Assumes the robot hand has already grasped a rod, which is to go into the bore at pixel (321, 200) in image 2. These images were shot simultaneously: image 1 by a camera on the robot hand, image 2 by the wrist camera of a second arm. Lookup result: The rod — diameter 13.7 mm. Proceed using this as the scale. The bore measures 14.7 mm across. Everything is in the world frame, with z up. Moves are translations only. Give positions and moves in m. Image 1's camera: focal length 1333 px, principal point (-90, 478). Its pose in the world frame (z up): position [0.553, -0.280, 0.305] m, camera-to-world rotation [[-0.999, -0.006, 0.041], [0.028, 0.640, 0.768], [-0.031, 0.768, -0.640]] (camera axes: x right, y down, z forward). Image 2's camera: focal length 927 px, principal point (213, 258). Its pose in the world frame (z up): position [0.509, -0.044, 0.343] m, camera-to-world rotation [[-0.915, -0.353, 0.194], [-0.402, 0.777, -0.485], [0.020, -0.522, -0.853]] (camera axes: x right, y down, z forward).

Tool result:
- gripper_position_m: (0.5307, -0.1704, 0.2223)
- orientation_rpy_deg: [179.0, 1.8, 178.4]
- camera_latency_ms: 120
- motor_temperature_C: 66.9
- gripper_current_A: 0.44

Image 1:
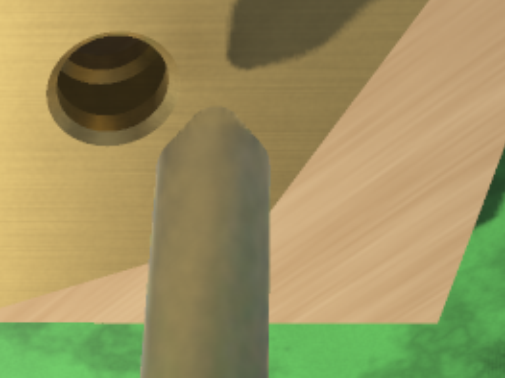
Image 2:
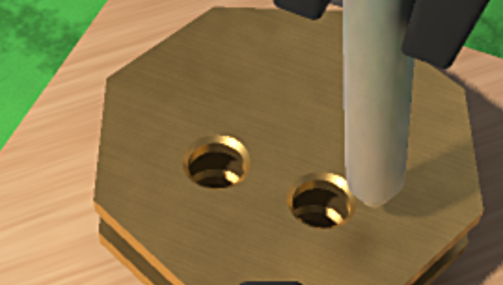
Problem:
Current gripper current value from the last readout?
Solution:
0.44 A
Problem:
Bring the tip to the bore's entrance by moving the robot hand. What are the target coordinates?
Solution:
(0.5430, -0.1700, 0.2141)
